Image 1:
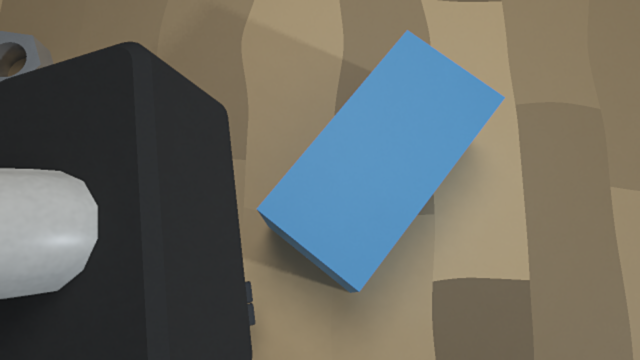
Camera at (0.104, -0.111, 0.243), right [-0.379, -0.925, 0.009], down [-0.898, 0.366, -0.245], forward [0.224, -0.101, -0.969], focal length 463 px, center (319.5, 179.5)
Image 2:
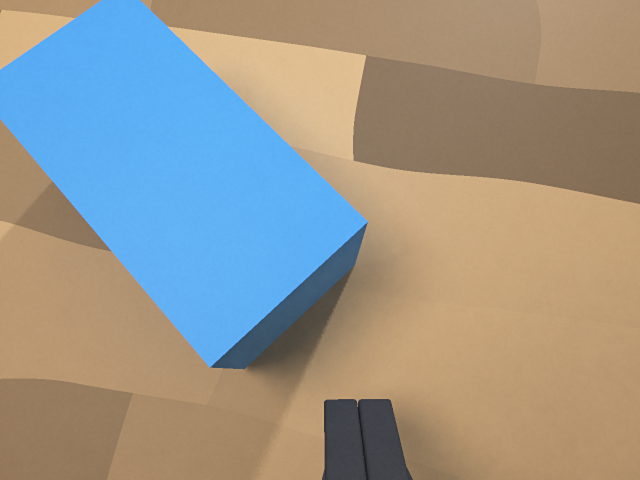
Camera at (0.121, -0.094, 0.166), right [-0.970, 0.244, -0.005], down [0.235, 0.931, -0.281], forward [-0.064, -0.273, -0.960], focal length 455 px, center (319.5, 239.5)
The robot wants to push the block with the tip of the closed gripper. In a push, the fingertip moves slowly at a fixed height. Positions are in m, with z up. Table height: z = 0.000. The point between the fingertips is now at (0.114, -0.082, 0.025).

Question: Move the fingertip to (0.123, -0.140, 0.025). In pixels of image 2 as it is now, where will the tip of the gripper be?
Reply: (279, 230)

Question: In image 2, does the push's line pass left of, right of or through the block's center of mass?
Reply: Right of it

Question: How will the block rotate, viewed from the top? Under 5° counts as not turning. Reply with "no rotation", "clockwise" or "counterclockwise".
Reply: counterclockwise
